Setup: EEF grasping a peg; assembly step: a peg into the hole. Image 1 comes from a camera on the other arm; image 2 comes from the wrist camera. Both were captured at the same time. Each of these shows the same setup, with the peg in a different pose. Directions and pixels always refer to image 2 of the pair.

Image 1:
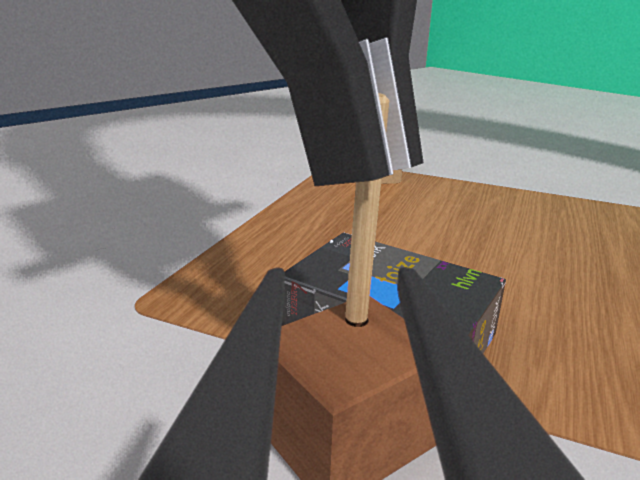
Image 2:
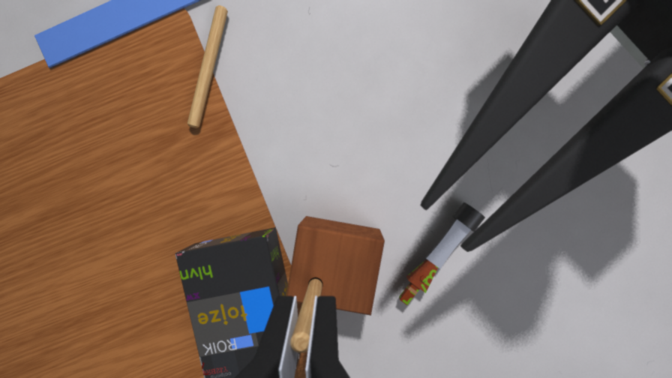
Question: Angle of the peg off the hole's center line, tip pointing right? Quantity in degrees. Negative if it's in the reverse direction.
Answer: -1
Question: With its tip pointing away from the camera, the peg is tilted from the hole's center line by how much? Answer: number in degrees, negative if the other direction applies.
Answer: 3
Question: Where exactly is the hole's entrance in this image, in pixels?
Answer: (315, 284)
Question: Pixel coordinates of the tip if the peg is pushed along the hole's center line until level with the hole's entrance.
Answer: (315, 285)

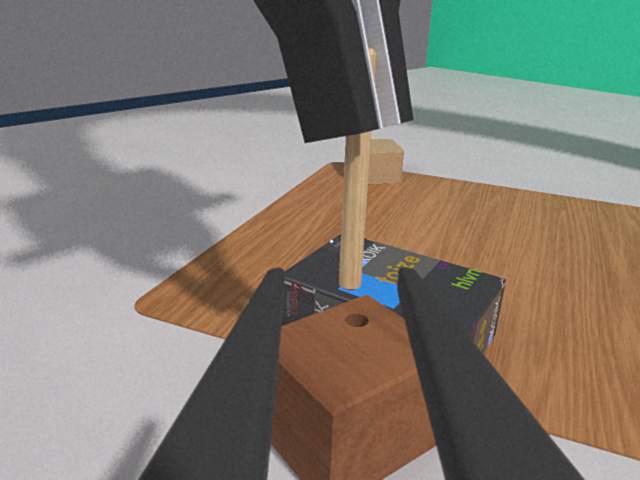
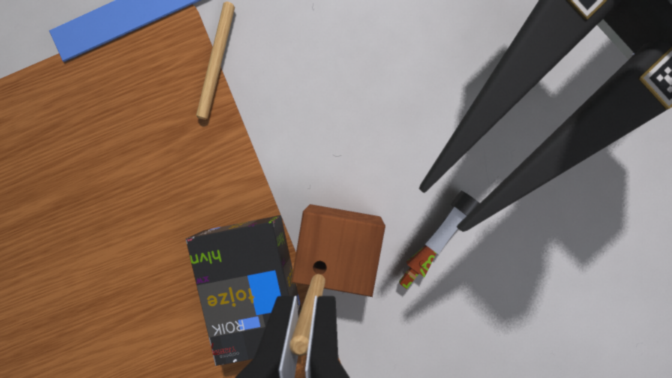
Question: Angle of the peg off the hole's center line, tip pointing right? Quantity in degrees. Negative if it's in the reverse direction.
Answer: 0
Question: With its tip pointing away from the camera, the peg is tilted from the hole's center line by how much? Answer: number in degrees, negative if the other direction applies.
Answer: 0
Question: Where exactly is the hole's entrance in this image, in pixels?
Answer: (319, 267)
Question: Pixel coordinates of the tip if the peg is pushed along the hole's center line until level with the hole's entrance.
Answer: (320, 273)

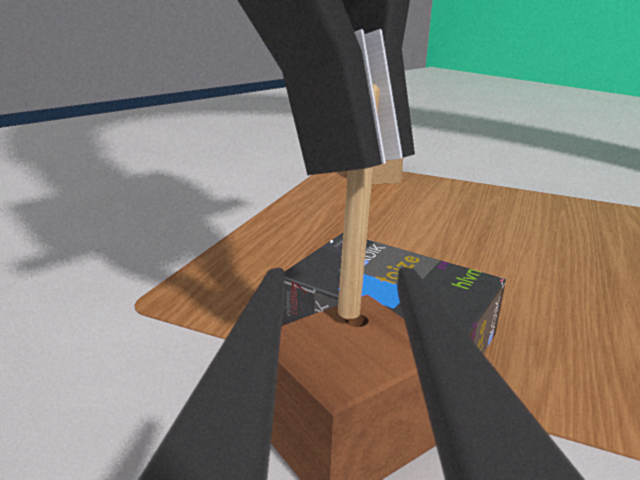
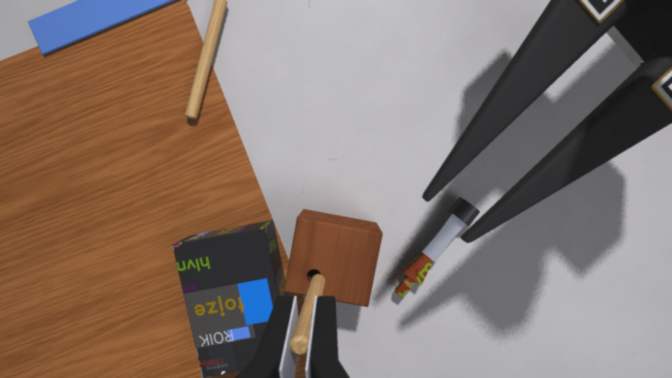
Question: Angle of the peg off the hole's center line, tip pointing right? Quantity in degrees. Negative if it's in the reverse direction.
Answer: 2
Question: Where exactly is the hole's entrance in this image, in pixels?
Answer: (313, 276)
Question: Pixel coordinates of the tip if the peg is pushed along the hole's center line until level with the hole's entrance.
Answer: (318, 278)
